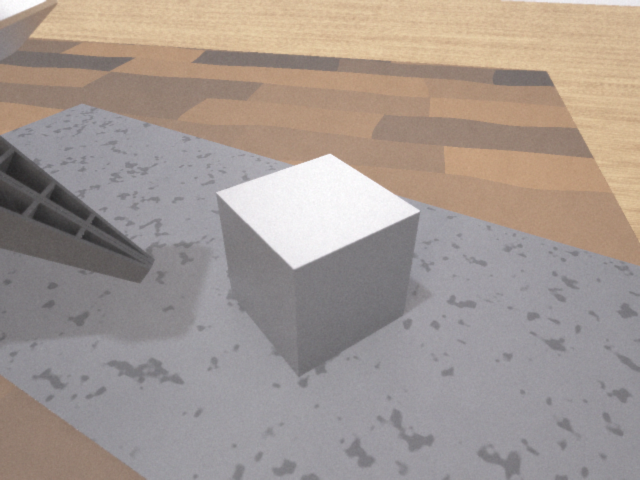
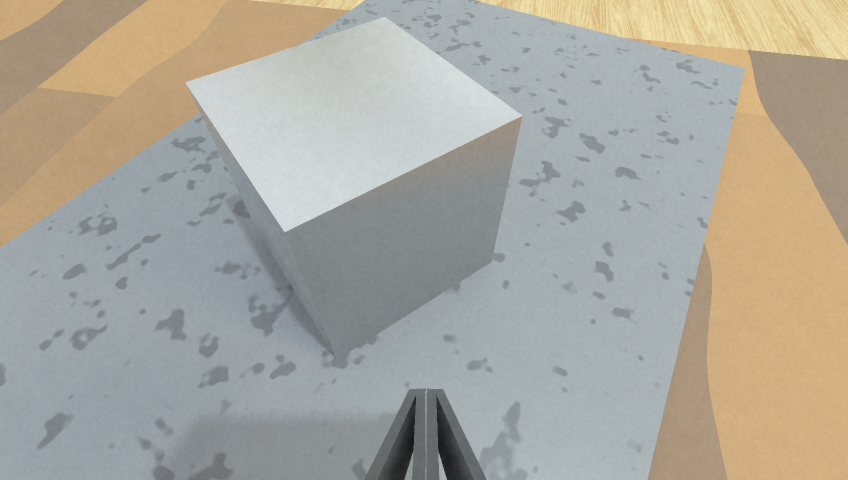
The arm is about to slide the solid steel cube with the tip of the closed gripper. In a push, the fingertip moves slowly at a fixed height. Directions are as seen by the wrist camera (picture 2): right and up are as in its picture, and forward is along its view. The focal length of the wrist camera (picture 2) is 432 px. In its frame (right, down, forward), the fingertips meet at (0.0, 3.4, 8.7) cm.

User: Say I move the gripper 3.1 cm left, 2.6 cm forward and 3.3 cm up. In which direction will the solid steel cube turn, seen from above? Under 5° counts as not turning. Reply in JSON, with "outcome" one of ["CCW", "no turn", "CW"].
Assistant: {"outcome": "CW"}

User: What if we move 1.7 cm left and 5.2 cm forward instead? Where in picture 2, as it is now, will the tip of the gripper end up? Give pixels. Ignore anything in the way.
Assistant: (373, 347)

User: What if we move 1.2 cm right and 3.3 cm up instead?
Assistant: (486, 249)
